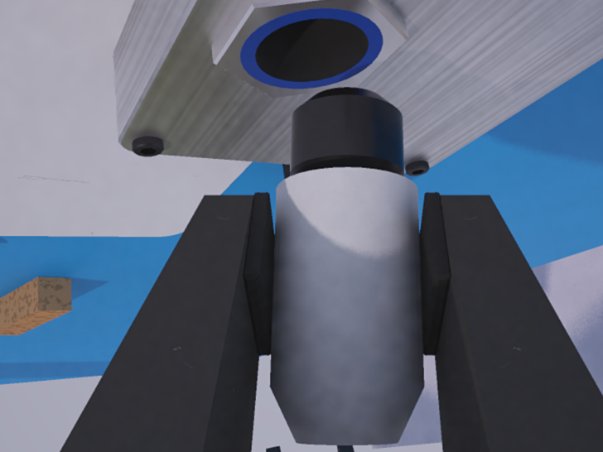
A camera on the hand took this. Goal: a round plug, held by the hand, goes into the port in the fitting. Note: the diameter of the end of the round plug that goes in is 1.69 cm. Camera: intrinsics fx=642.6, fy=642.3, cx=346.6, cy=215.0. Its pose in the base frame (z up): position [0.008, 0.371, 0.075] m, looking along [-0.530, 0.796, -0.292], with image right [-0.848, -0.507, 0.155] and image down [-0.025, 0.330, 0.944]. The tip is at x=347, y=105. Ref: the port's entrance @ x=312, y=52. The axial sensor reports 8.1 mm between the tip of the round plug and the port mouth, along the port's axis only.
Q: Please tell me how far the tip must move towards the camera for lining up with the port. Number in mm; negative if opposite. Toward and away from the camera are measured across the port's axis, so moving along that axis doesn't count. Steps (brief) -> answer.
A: Tip at x=347, y=105, port at x=312, y=52
Gap along the axis ≈ 8.1 mm
Pushed straight in, it lands at x=339, y=59
Its miss has a component of 11.0 px further from the camera
Scale that way ≈ 3.46 px/mm
Offset = 11.0 / 3.46 = 3.2 mm
So: 3.2
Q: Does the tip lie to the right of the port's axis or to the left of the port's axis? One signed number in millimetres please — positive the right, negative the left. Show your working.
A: Tip at x=347, y=105, port at x=312, y=52
Gap along the axis ≈ 8.1 mm
Pushed straight in, it lands at x=339, y=59
Its miss has a component of 25.2 px to the right
Scale that way ≈ 6.51 px/mm
Offset = 25.2 / 6.51 = 3.9 mm
So: 3.9
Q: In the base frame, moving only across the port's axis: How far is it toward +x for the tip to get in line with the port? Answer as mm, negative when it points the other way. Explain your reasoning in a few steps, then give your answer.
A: Move to the right ≈ -3.9 mm, along [-0.83, -0.56, 0.00]
Move further from the camera ≈ -3.2 mm, along [-0.56, 0.83, 0.00]
x: -3.9 × -0.83 + -3.2 × -0.56 = 5.0 mm
So: 5.0
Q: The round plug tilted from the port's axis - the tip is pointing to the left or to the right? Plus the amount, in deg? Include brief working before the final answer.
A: Tip at x=347, y=105
30 mm back along its center line: x=347, y=301
If it were straight, that would be at x=380, y=298
The difference has a component of 33.6 px to the left
At about 7.2 px/mm, that's 33.6 / 7.2 = 4.7 mm
Its back end leans asin(4.7 / 30) = 9° that way, so its tip points to the right
So: right, 9°
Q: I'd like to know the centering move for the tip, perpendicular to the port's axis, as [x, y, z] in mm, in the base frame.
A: [5.0, -0.5, 0.0]
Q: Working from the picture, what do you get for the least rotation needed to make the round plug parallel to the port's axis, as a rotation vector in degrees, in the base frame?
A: [5, -7, 0]
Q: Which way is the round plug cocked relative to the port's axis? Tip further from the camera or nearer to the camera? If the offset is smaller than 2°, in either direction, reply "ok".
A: ok
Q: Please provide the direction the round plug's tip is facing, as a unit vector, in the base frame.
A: [-0.13, -0.09, -0.99]
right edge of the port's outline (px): x=368, y=43
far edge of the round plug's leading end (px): x=349, y=121
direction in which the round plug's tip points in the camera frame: [0.00, -0.96, 0.28]
